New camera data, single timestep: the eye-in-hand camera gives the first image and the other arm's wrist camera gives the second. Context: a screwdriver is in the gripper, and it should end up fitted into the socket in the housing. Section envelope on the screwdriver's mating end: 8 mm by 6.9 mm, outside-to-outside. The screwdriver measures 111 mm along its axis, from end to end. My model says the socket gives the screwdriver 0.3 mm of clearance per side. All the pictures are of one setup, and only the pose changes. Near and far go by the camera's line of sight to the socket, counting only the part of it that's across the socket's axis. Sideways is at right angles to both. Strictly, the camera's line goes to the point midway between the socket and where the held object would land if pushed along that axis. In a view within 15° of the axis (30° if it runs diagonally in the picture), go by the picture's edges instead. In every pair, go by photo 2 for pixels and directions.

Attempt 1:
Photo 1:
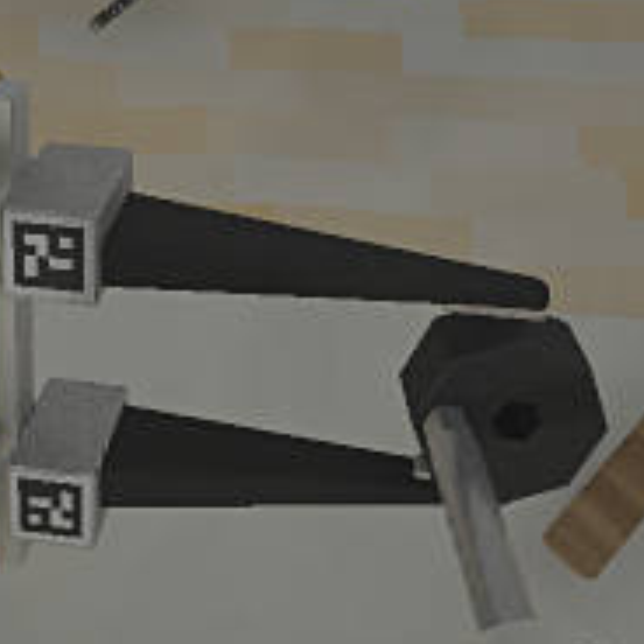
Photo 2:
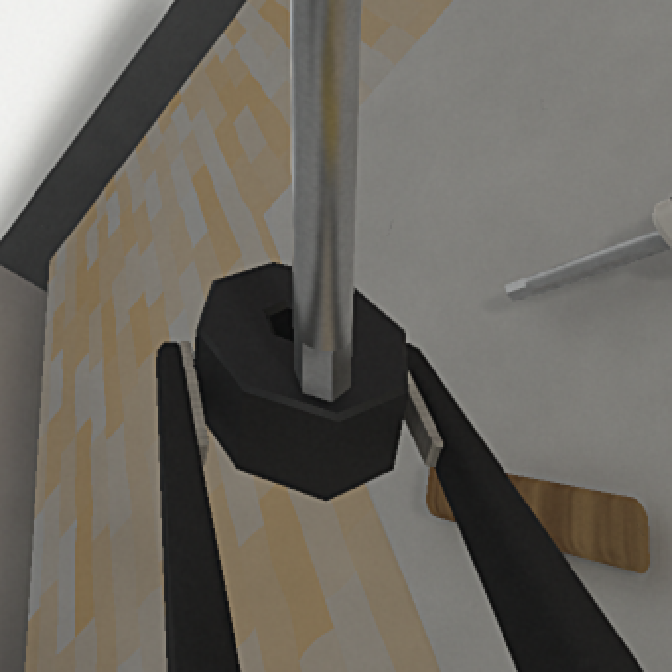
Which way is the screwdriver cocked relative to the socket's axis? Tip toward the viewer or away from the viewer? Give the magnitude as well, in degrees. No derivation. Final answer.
Away, 5°
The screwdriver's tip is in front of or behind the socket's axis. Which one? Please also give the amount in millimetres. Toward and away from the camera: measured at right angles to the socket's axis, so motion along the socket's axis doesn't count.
In front, 11.6 mm
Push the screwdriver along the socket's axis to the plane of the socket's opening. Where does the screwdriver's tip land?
(321, 383)
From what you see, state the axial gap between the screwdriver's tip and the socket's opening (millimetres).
0.6 mm

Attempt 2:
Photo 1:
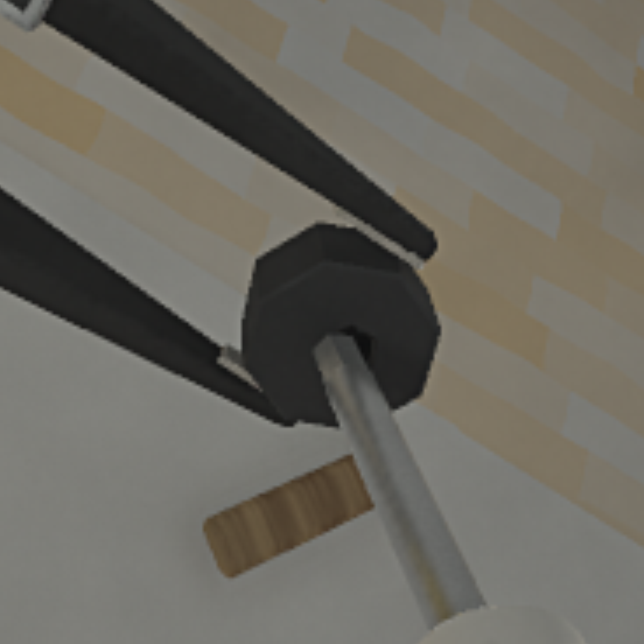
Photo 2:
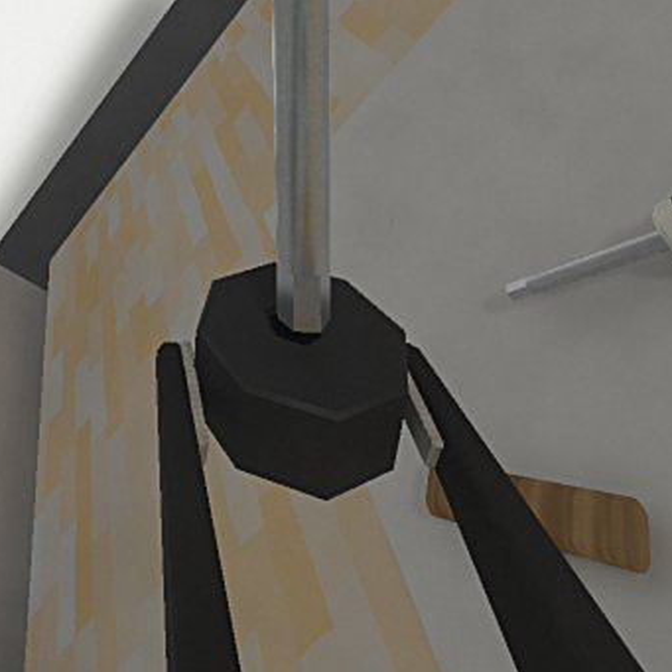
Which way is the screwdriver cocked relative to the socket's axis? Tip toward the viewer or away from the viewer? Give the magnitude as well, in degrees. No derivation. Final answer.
Toward, 7°
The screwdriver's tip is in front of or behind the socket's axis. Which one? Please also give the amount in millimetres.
In front, 3.5 mm
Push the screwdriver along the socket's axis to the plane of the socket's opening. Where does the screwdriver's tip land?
(301, 338)
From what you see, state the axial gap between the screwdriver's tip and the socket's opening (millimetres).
3.4 mm

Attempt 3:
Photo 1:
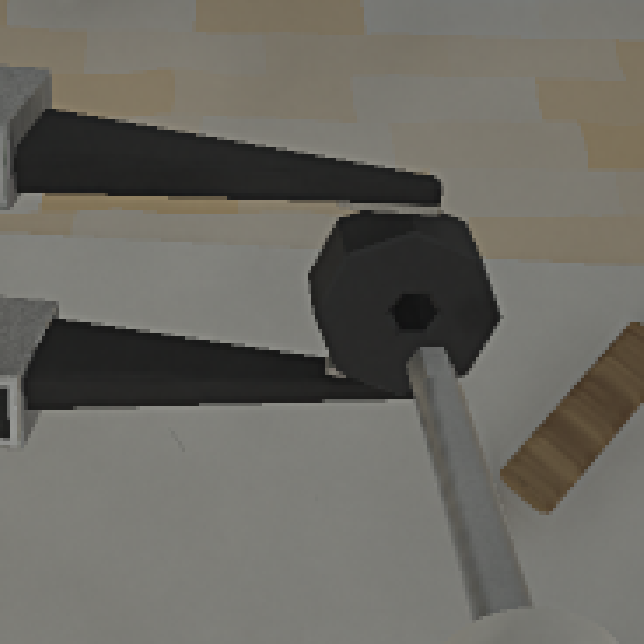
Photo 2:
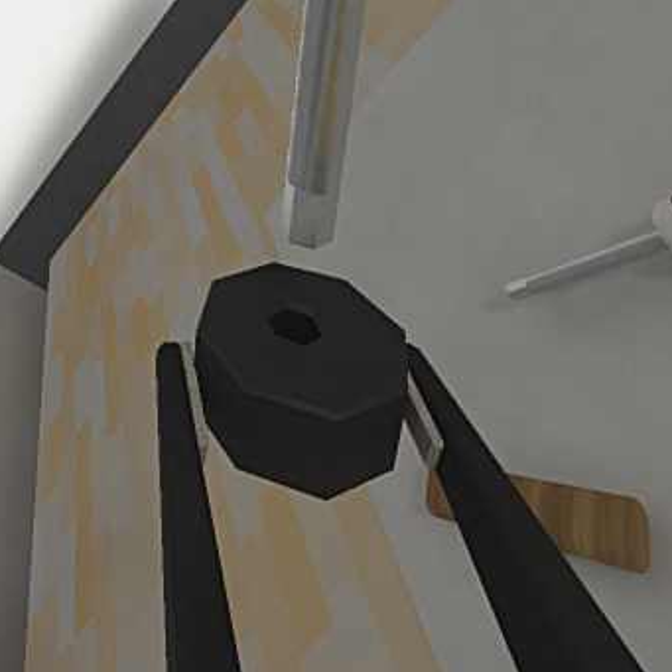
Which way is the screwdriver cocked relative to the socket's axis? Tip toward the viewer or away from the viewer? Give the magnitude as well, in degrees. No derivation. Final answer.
0°
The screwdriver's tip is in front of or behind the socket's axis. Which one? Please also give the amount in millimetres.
0.0 mm
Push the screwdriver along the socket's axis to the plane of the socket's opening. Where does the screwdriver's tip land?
(295, 321)
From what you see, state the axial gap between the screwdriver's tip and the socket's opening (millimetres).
16.7 mm
